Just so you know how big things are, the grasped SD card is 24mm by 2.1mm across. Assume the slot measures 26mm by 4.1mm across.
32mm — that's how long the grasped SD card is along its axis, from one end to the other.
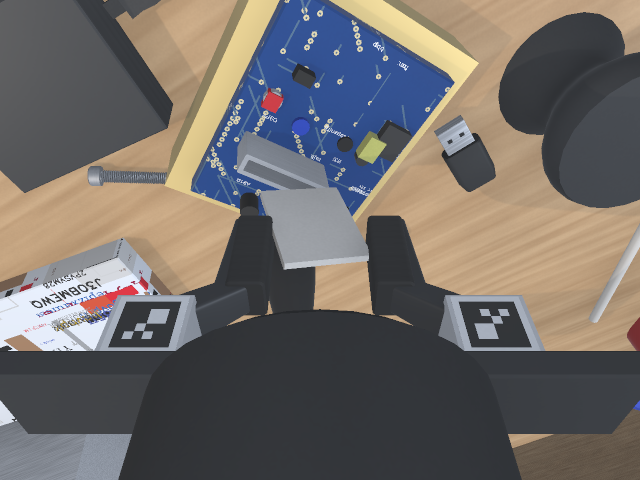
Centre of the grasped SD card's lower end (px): [298, 191]
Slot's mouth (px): [284, 180]
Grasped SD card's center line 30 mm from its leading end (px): [326, 257]
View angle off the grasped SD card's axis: 38.5°
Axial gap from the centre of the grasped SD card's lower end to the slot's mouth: 0.32 cm
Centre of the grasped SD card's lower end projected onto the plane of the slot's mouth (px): [297, 185]

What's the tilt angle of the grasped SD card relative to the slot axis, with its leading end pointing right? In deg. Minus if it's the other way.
-9.0

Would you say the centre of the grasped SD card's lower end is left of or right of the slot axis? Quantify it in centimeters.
Right, 0.39 cm

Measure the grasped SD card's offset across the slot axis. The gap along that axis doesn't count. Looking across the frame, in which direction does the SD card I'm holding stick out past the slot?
To the right.

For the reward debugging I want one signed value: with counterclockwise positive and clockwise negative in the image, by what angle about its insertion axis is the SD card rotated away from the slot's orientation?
22.7°

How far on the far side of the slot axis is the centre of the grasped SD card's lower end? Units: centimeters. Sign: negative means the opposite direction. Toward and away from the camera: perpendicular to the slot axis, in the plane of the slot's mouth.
0.23

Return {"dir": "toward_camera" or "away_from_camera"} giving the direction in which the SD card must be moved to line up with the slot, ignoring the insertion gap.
{"dir": "toward_camera"}

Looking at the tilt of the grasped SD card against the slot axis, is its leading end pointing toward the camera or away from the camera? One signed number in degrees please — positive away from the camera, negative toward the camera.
-1.2

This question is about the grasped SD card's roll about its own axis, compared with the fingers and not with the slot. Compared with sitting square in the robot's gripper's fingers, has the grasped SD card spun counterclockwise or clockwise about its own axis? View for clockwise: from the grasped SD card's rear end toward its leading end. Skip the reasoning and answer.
Clockwise
